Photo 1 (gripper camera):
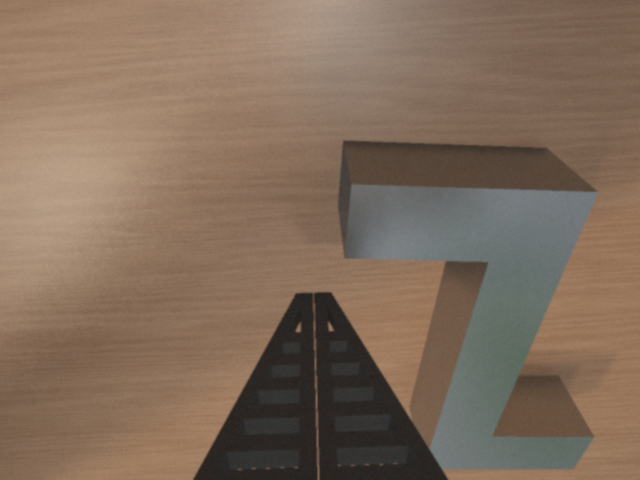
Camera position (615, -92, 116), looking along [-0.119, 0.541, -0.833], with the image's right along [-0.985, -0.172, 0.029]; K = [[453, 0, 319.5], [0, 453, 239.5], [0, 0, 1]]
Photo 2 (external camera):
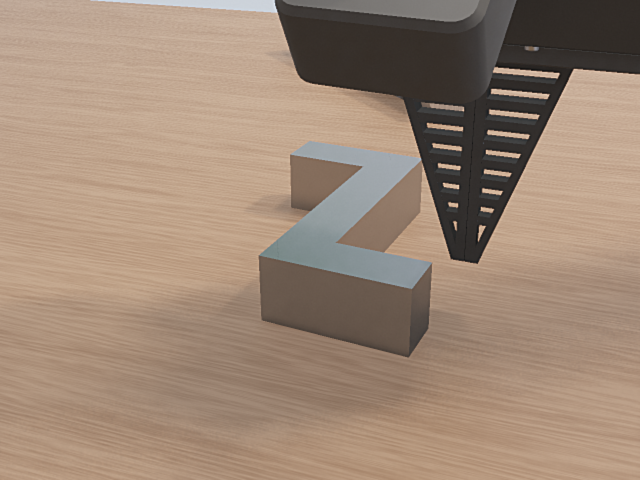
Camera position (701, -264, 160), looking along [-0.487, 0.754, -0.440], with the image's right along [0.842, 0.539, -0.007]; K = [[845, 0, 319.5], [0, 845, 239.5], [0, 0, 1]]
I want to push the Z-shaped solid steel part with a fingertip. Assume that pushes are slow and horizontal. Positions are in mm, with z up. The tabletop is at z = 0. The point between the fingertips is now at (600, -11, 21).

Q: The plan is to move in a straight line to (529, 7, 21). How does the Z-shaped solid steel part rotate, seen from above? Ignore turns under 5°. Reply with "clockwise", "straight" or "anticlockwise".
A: straight
